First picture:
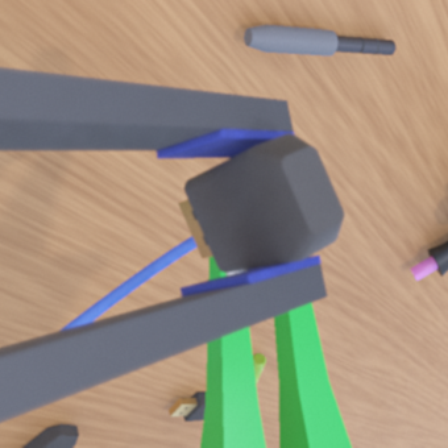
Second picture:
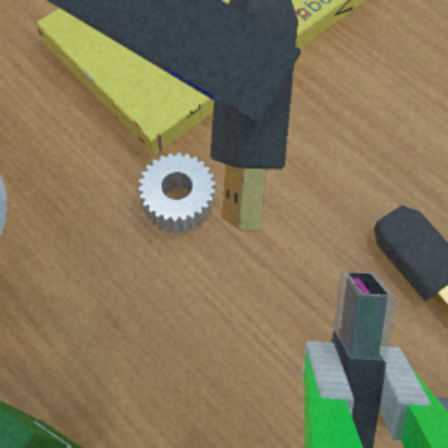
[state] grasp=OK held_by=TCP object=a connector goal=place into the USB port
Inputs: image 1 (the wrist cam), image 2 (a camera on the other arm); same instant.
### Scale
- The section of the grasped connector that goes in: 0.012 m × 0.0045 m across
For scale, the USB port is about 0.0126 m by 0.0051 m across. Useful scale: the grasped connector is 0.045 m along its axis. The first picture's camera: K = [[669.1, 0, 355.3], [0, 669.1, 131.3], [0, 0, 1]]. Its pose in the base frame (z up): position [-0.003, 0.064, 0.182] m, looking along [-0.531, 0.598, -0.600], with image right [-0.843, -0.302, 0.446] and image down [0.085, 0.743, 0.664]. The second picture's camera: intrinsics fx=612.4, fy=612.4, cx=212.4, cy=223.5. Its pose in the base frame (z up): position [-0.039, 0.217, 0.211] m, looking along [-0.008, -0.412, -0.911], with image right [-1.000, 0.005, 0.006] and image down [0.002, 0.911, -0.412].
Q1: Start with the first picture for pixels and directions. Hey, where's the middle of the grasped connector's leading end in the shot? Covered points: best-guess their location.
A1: (199, 226)
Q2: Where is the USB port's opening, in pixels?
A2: (289, 217)
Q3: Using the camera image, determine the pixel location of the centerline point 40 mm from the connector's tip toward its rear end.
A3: (298, 194)
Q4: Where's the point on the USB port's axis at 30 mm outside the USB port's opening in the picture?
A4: (364, 207)
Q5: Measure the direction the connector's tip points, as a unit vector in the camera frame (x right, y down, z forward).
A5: [-0.56, 0.23, 0.79]
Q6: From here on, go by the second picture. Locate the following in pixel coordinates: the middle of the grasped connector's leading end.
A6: (240, 224)
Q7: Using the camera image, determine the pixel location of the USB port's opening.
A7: (367, 283)
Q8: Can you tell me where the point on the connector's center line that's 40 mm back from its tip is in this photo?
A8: (257, 13)
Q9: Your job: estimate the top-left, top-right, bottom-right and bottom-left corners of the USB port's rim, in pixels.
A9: (347, 272), (370, 273), (389, 295), (362, 293)
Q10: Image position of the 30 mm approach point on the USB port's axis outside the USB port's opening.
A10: (388, 133)
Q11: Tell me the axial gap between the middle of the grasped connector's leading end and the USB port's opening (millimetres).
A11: 10 mm
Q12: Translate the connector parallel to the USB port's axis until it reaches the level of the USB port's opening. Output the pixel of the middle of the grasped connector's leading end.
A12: (236, 272)
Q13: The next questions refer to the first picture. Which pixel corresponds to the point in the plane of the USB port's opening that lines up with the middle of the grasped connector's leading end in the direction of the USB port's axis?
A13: (181, 229)
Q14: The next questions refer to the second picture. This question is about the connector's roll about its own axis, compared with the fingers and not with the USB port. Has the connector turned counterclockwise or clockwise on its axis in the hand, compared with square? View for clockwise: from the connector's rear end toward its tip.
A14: counterclockwise
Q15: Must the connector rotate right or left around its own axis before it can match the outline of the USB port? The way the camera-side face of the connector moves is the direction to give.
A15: left
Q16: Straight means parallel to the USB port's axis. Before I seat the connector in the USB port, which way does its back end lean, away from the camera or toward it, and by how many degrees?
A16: Away from the camera, by 4 degrees.
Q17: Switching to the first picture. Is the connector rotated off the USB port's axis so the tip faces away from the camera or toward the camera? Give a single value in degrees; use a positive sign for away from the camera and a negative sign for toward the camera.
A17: 0
